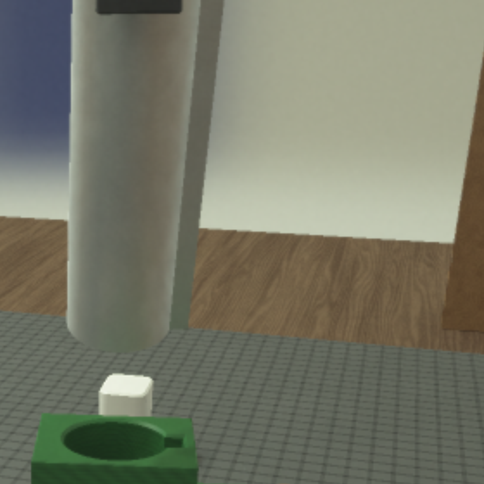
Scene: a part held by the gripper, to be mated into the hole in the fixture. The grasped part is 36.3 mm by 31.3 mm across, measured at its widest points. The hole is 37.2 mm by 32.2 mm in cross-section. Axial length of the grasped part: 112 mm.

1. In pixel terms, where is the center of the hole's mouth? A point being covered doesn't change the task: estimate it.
(115, 438)
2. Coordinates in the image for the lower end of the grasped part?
(118, 321)
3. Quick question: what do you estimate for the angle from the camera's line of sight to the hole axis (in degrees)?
67
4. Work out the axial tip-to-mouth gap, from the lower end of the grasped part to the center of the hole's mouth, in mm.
36.1
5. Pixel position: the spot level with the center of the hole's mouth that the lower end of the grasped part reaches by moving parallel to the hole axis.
(114, 431)
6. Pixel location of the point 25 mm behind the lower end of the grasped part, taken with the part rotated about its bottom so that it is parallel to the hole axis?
(121, 240)
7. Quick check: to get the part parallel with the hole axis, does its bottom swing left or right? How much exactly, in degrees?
1° right
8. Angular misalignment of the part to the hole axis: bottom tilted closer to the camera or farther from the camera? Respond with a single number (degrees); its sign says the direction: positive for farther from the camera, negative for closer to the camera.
+18
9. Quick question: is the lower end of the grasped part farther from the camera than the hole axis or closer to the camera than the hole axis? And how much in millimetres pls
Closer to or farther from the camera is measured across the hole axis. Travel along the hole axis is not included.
5.8 mm farther
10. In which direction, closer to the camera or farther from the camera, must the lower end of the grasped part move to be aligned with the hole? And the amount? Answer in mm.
5.8 mm closer
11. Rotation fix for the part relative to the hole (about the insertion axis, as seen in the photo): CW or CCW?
CW
